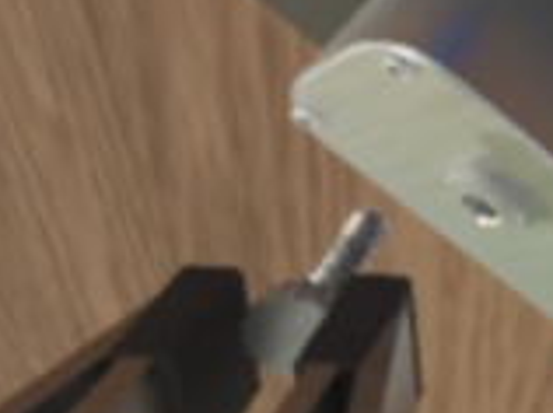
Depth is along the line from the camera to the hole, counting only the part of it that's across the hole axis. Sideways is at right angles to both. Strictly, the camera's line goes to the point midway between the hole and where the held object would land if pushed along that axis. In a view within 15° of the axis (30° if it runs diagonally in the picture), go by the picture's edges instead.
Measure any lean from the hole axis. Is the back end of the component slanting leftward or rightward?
It slants rightward.

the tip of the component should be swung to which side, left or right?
right

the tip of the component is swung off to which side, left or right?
left

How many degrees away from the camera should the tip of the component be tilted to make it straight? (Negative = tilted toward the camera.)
-27°

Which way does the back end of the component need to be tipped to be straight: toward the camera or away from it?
The back end needs to be tipped away from the camera.

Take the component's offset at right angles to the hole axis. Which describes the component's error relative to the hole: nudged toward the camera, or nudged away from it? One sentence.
It's nudged toward the camera.

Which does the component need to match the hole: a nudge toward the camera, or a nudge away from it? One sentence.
It needs a nudge away from the camera.

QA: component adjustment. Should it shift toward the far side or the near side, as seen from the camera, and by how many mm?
Far side, 7.5 mm

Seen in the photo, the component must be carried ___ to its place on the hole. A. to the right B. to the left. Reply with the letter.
A
